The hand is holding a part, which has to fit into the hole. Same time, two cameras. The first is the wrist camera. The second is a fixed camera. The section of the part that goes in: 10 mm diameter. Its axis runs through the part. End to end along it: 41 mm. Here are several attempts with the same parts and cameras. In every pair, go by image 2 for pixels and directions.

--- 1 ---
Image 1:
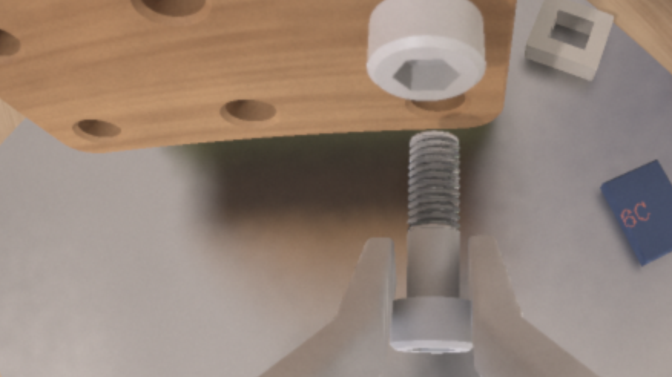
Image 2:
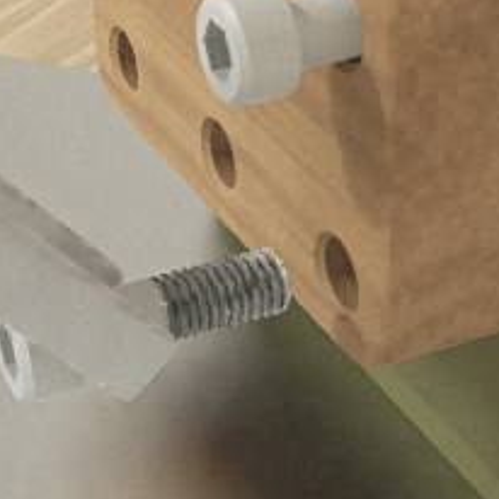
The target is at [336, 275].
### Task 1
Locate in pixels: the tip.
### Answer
[276, 278]

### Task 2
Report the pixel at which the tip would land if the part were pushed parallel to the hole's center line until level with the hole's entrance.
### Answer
[333, 262]

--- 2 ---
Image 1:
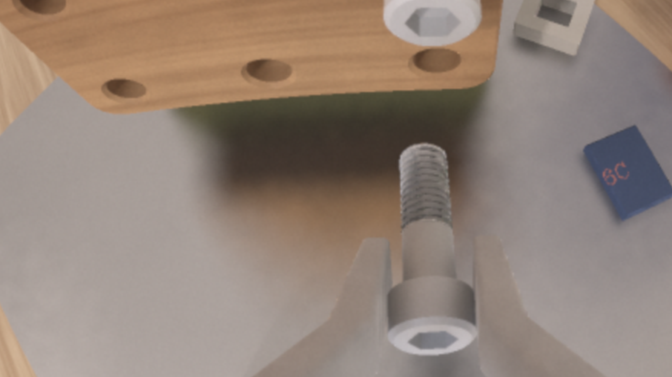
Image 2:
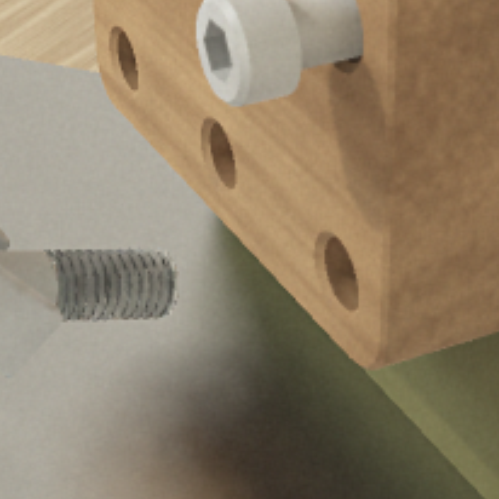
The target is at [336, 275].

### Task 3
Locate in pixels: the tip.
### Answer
[162, 283]

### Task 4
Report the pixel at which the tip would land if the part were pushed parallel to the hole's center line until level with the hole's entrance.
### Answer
[325, 238]

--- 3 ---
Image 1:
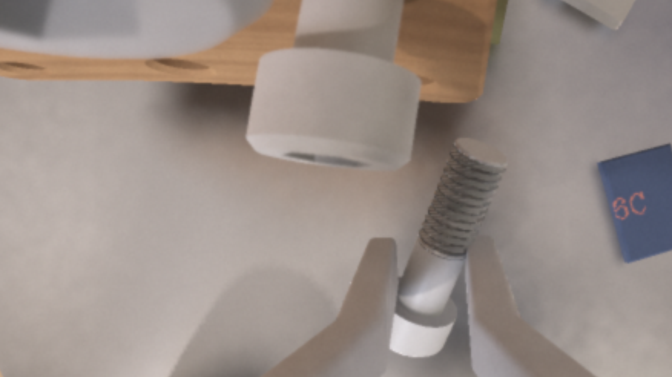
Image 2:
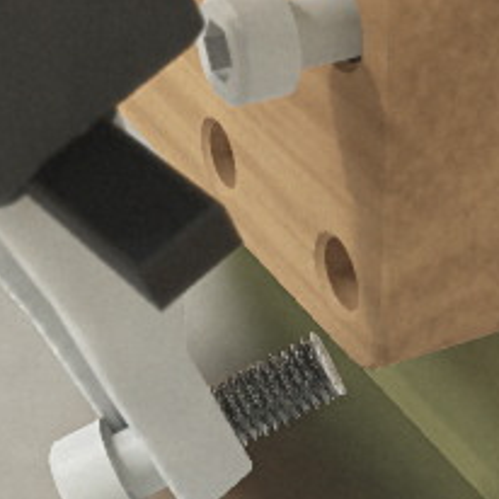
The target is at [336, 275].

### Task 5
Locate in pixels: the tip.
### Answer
[330, 362]

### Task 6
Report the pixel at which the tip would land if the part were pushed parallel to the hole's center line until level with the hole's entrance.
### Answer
[386, 345]

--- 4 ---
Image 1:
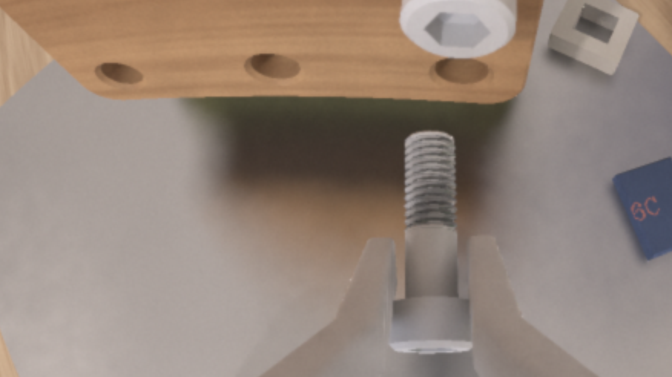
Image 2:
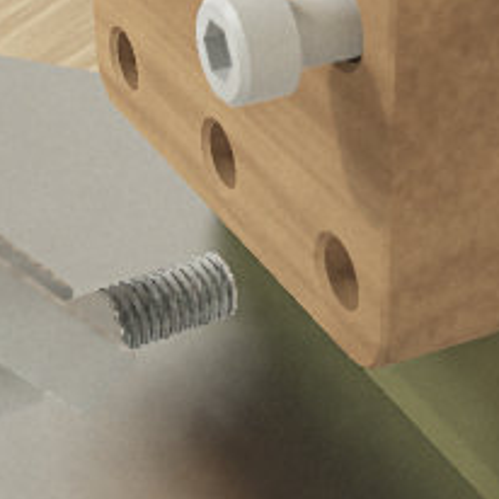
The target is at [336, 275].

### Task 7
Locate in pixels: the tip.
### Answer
[221, 283]

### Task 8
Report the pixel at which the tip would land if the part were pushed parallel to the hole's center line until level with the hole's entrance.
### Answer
[319, 256]

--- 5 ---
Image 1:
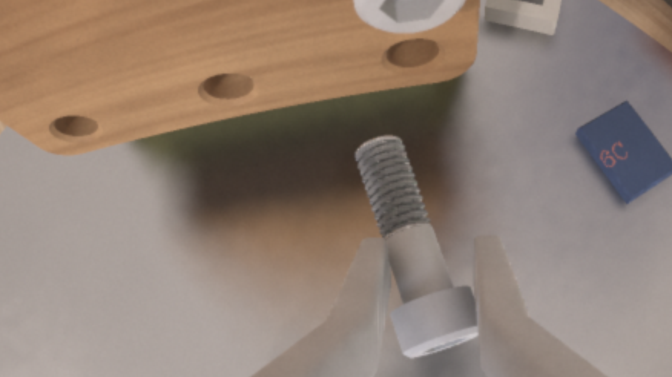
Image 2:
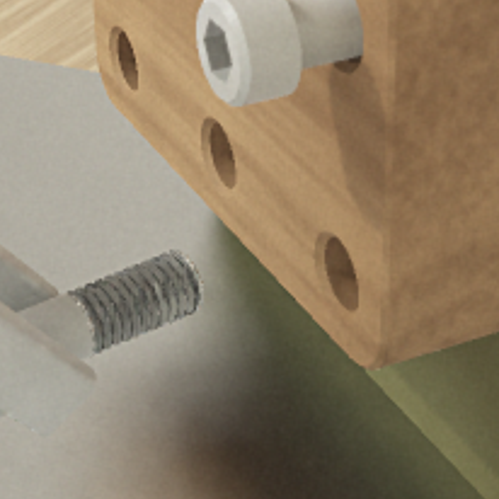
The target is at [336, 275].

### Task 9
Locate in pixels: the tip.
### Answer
[186, 280]

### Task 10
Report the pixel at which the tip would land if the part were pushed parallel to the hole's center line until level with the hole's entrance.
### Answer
[305, 247]

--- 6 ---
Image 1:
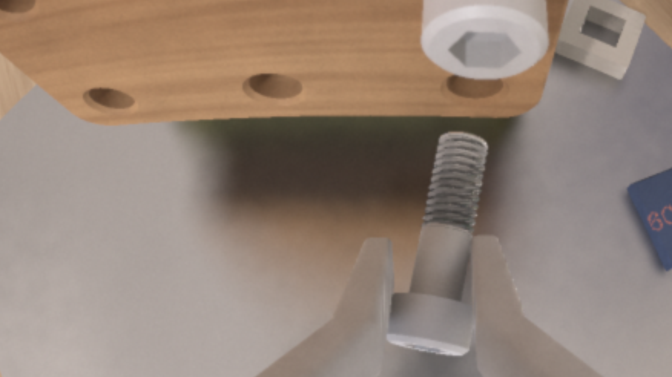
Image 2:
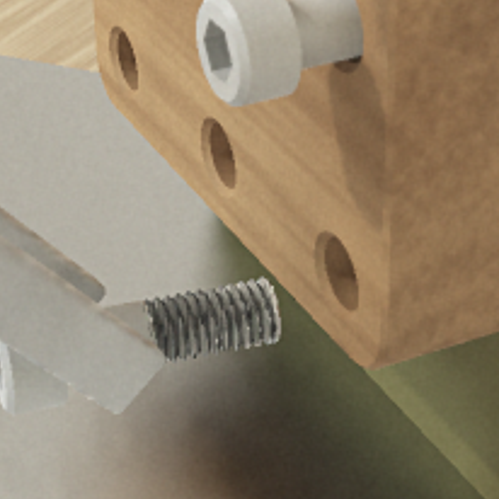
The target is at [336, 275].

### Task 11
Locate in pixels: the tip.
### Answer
[270, 309]

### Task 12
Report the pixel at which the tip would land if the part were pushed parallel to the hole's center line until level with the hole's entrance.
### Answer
[329, 292]
